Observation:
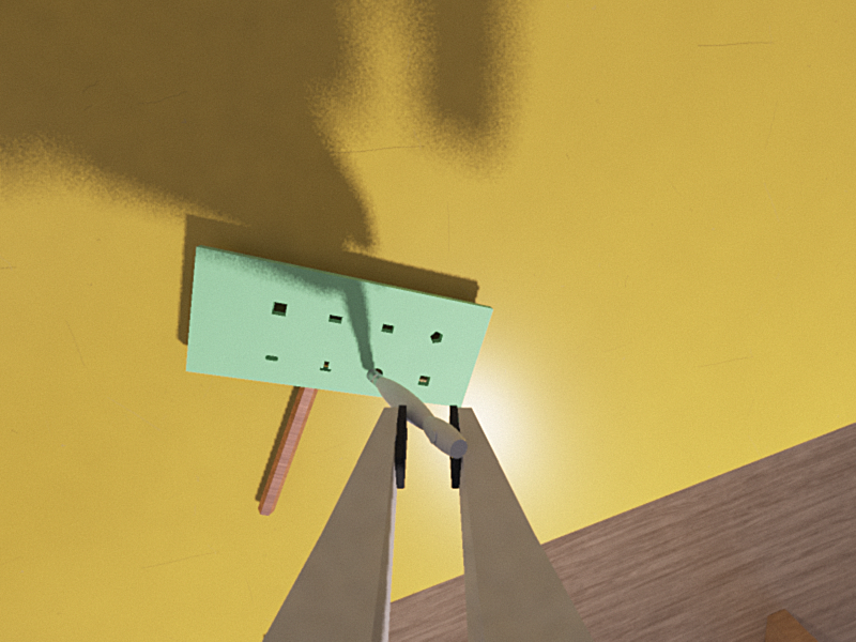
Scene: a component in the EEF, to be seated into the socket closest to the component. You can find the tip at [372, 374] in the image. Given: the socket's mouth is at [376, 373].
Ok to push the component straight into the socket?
No. Swing the component's rear end 16.2° to the left and 9.3° further from the camera, pivoting on its tip. Move the component 2.0 mm to the right and 1.6 mm further from the camera. Then guide it straight in.
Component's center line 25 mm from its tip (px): [394, 393]
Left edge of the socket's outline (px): [370, 374]
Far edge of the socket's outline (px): [377, 379]
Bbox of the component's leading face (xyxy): [366, 368, 377, 380]
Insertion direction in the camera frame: [-0.19, -0.34, 0.92]
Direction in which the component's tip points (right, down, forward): [-0.44, -0.14, 0.89]
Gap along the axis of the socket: 3.2 mm
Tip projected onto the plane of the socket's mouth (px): [371, 371]
